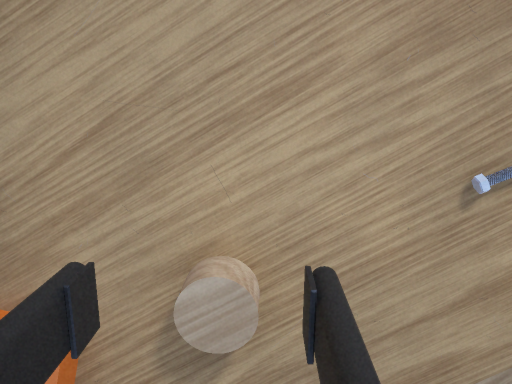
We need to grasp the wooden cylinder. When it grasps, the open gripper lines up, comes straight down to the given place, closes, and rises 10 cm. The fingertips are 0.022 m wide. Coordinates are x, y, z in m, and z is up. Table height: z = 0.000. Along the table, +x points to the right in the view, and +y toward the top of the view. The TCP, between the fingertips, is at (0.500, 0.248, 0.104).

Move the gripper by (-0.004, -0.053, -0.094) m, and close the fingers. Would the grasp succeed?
Yes.

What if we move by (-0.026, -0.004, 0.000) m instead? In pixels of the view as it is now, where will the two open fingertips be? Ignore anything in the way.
(18, 304) and (220, 308)

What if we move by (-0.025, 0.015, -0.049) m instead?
(85, 205) and (234, 207)

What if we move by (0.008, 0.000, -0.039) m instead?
(156, 248) and (314, 251)

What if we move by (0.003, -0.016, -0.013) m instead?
(126, 316) and (308, 320)

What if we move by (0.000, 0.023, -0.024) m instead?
(119, 202) and (299, 205)

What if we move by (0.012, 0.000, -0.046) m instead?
(171, 242) and (322, 244)
